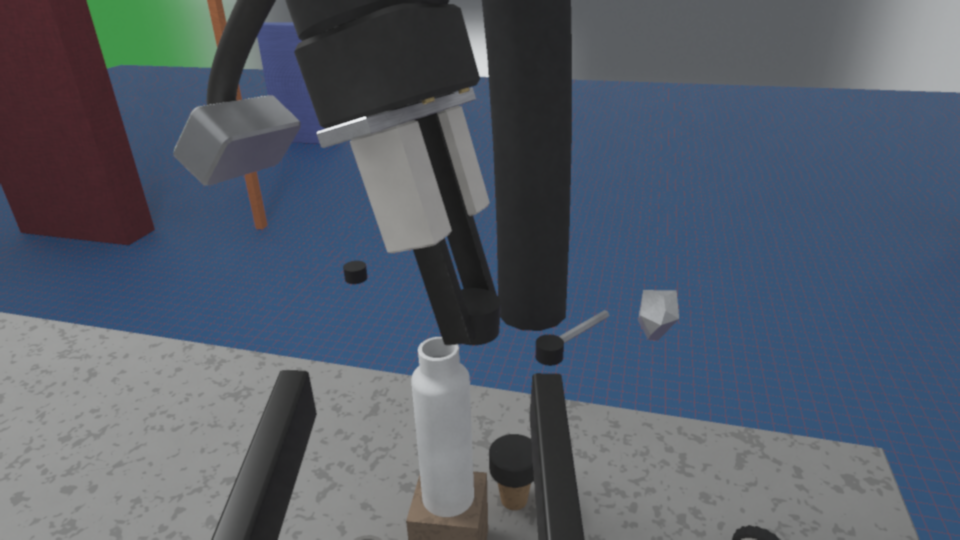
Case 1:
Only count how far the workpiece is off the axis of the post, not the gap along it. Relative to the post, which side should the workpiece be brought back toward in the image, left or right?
Left
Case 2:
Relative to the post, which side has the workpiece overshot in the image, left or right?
Right
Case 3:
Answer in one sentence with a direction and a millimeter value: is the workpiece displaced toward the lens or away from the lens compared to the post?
It is displaced 8.5 mm toward the lens.
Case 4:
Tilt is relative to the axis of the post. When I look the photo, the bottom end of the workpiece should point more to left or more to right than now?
right
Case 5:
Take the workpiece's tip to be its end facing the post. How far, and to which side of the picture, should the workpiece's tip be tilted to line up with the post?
2.6° to the right
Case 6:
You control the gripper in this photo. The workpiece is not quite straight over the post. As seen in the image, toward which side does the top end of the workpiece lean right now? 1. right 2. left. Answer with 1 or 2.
1
